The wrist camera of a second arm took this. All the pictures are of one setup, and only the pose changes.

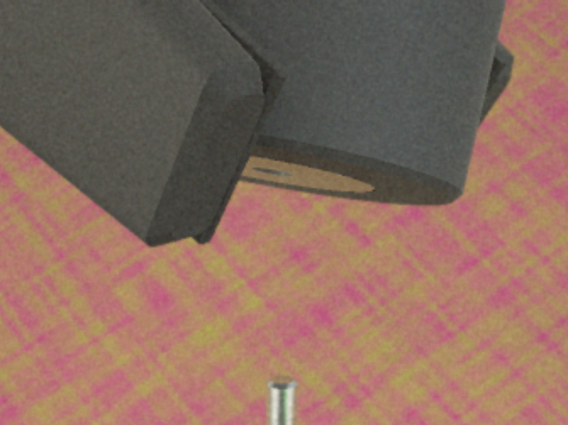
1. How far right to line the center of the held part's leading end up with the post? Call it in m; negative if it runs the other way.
0.0014

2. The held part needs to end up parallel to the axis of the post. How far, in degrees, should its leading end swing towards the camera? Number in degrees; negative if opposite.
-12.6

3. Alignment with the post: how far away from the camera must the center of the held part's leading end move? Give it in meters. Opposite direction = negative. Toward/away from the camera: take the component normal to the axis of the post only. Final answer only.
-0.0005

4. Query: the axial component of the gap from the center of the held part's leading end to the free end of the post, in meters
0.0246 m

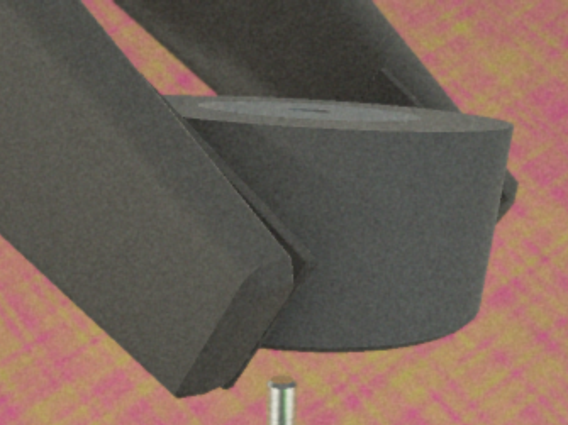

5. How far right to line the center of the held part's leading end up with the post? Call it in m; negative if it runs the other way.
-0.0018

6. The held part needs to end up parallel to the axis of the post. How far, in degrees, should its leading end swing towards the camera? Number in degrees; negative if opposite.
0.0

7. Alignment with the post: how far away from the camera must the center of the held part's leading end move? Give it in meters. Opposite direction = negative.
0.0009

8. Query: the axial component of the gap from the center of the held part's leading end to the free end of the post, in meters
0.0113 m

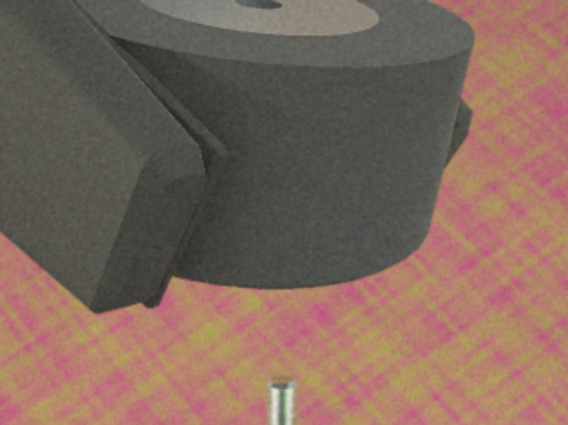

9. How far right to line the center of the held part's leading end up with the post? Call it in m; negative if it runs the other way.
0.0044

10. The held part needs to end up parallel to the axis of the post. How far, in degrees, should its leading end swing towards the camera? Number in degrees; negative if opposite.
13.0

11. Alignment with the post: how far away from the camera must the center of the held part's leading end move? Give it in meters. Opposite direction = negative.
-0.0014

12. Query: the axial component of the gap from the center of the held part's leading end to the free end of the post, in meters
0.0212 m

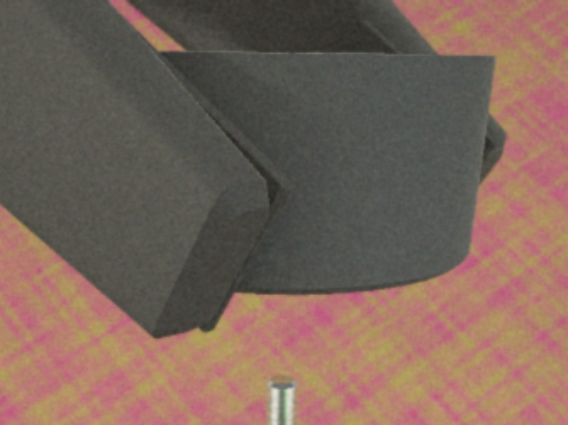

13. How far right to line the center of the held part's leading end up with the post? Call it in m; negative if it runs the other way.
0.0000

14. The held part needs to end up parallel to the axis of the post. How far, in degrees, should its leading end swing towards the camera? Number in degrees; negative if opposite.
0.0

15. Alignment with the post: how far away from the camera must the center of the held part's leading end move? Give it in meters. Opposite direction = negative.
0.0000

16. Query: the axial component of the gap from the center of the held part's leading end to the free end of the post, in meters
0.0165 m

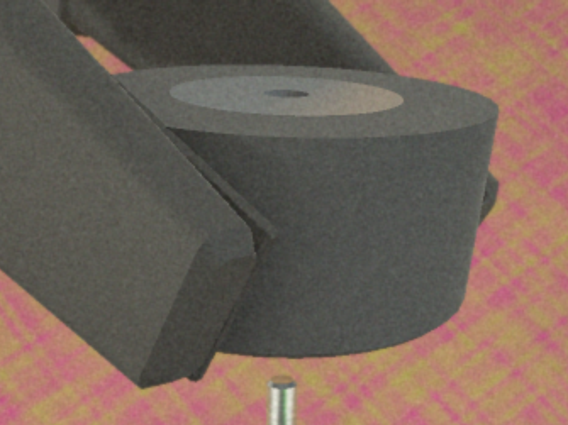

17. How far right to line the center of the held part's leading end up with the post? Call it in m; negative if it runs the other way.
0.0004

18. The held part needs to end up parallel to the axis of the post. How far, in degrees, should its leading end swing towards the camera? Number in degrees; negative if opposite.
5.8

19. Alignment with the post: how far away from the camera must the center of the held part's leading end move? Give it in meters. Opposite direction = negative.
0.0021

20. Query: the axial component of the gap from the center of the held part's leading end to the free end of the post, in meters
0.0131 m

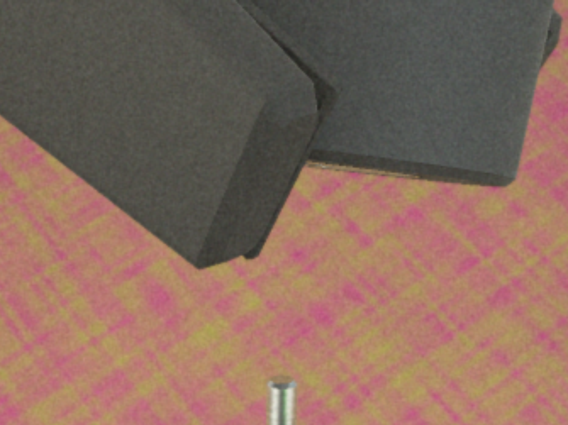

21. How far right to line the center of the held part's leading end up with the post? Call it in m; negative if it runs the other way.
-0.0030

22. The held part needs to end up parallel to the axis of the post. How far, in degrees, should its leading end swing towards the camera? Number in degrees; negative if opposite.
-7.7

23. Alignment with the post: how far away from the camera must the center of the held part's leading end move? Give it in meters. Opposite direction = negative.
0.0030

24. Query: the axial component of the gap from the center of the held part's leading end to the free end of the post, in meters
0.0258 m
